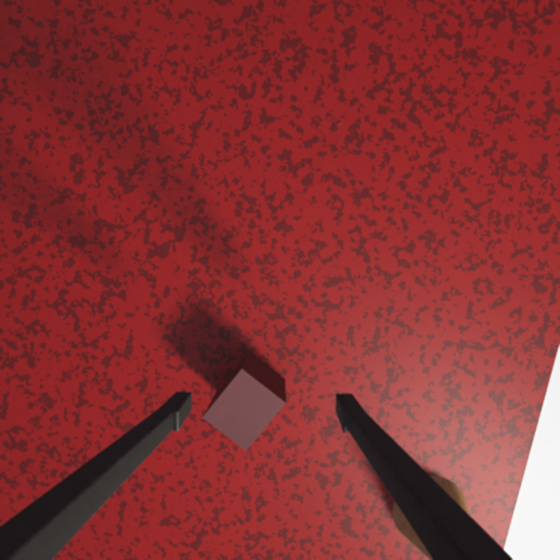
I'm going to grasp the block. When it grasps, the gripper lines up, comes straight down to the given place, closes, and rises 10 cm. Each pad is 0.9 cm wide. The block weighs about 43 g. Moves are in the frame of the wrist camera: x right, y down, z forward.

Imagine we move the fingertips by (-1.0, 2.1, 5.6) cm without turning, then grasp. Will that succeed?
Yes.
